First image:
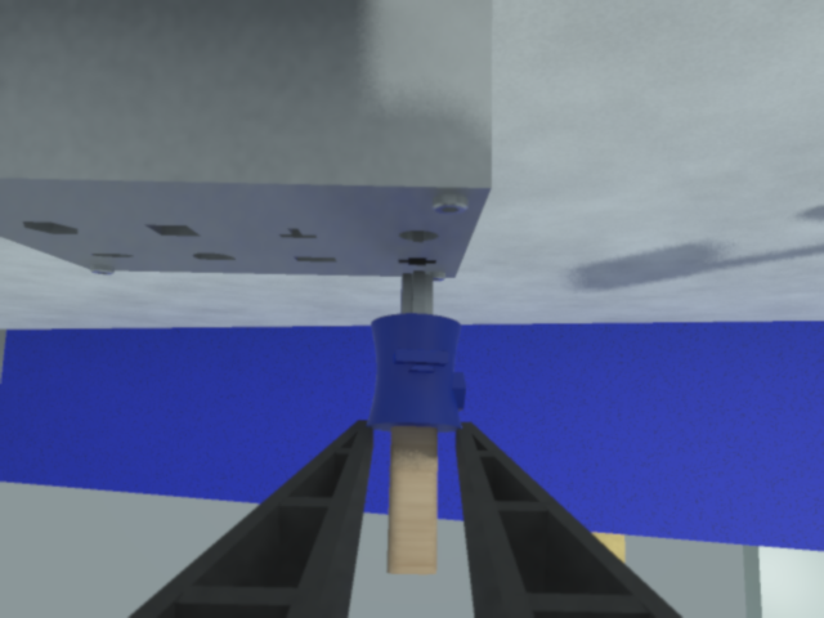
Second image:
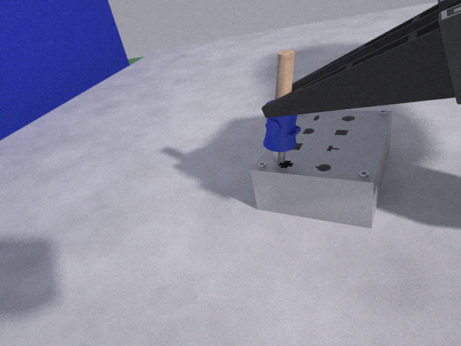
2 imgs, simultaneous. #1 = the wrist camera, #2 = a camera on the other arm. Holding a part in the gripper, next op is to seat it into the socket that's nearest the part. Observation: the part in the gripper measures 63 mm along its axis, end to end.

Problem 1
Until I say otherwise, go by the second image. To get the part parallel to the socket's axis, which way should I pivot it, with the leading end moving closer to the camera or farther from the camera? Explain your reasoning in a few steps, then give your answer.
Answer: If it were straight, the part would be seen about 61° from end-on
It's seen about 57° from end-on
Its tail end leans 61 - 57 = 4° closer to the camera, so its leading end points farther from the camera
So: Closer

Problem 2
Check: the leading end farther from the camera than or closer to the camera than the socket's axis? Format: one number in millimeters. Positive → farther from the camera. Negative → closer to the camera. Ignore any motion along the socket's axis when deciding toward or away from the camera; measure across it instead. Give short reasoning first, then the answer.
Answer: The second image: leading end at (278, 160), socket at (285, 164)
The first image: leading end at (417, 275), socket at (417, 261)
Let g be the gap along the axis, d the offset away from the second image's camera, and s the offset to the right in the second image
s ≈ -4.0 mm
In the second image it looks 2.9 mm out along the axis: 0.86 g + 0.5 d + 0.01 s = 2.9
In the first image it looks 0.0 mm across the axis (right is positive): -0.92 d - 0.39 s = 0.0
Solving: g = 2.4 mm, d = 1.7 mm
So: 1.7

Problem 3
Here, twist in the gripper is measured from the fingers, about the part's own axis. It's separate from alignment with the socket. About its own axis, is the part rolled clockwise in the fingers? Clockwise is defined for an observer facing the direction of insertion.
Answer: Yes

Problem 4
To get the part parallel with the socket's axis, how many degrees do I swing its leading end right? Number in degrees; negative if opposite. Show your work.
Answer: Leading end at (278, 160)
50 mm back along its center line: (284, 78)
If it were straight, that would be at (267, 78)
The difference has a component of 16.3 px right
At about 1.95 px/mm, that's 16.3 / 1.95 = 8.4 mm
Its tail end leans asin(8.4 / 50) = 10° that way, so its leading end points left
So: 10
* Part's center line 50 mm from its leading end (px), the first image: (412, 502)
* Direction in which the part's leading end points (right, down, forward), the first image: [0.02, -0.95, 0.31]
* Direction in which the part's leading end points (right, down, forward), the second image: [0.02, 0.81, 0.58]
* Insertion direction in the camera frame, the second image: [0.18, 0.84, 0.50]
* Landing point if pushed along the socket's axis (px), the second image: (278, 163)
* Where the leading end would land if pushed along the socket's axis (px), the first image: (417, 265)

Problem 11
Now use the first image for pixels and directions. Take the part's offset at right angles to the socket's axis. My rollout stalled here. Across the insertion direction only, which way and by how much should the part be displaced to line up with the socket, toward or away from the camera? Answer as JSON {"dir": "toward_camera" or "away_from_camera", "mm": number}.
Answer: {"dir": "toward_camera", "mm": 4.4}

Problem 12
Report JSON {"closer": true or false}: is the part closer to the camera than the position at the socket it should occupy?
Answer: {"closer": false}
